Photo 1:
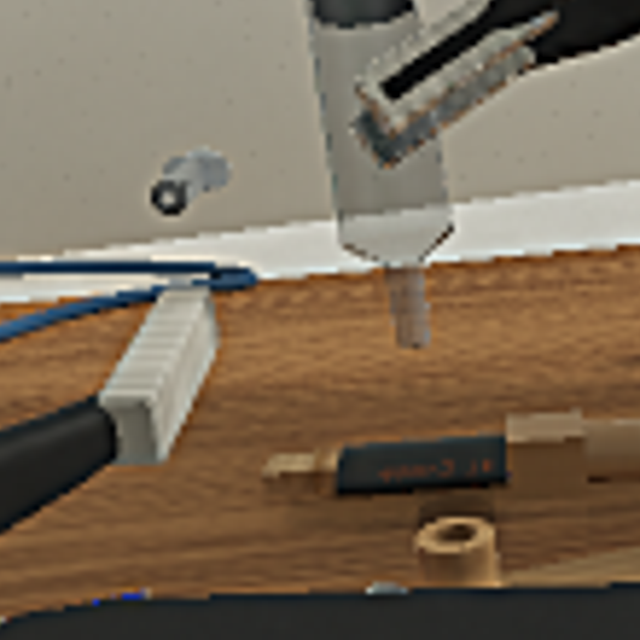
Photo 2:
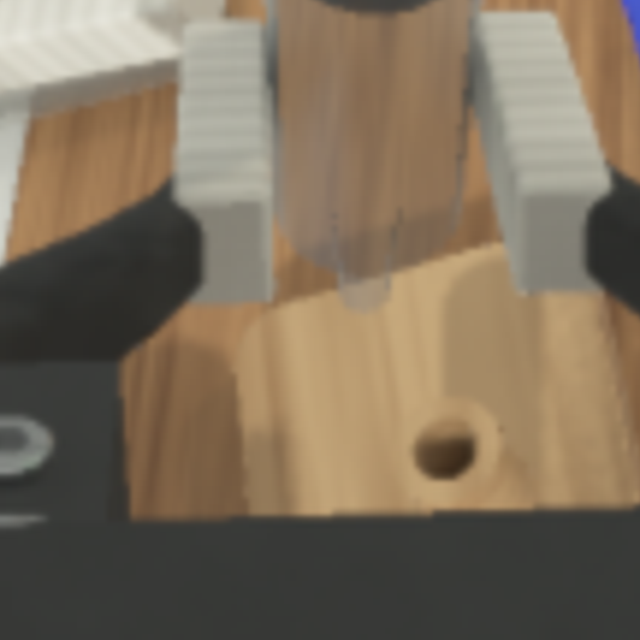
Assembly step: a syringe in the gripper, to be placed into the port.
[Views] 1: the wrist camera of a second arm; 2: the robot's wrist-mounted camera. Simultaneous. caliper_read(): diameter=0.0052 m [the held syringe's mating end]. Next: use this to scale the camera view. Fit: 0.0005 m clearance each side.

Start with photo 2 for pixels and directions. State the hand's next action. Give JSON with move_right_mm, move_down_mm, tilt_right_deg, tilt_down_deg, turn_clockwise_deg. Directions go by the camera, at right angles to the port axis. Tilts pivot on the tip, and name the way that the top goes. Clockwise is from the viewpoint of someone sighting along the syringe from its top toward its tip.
{"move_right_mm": -1.6, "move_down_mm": 2.6, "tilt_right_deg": -21, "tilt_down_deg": 2, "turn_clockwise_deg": 0}
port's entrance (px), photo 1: (454, 534)
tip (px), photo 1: (414, 347)
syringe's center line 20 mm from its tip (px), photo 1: (391, 195)
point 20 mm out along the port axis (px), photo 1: (440, 392)
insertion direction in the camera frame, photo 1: [0.08, 0.96, 0.26]
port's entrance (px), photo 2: (445, 448)
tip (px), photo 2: (364, 290)
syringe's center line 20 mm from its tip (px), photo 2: (368, 152)
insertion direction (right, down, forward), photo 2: [0.38, 0.54, 0.75]
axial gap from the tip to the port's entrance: 25.9 mm
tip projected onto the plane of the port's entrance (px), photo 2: (460, 419)
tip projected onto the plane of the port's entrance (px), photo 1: (434, 532)
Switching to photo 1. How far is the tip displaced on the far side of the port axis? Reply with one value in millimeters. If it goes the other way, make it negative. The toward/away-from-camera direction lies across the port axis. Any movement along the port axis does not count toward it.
+1.4
